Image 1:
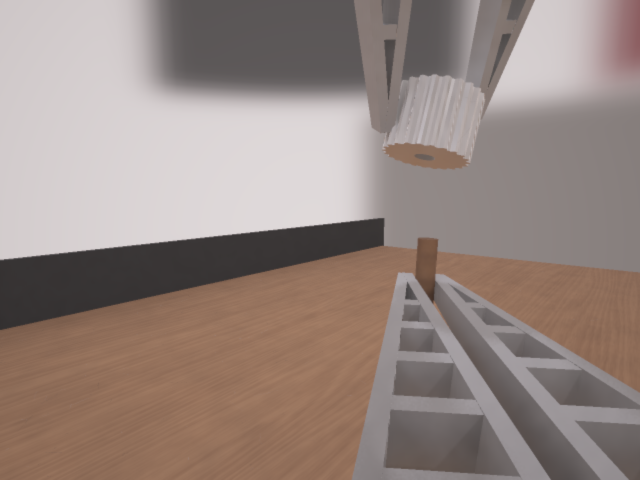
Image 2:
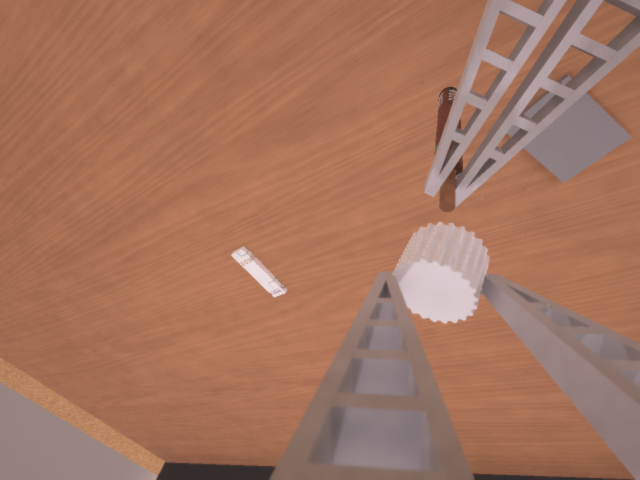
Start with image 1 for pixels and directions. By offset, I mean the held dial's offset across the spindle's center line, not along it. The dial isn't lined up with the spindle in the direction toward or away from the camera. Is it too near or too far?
Too far

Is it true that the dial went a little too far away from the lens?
Yes

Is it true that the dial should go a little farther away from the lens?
No

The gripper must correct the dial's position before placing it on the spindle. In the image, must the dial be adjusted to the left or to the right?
To the right

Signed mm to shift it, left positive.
-2 mm

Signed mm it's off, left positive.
2 mm

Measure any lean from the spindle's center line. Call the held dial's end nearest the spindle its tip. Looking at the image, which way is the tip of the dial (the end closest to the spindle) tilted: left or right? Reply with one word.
left

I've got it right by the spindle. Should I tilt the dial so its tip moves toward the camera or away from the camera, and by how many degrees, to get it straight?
Tip away from the camera, 9°
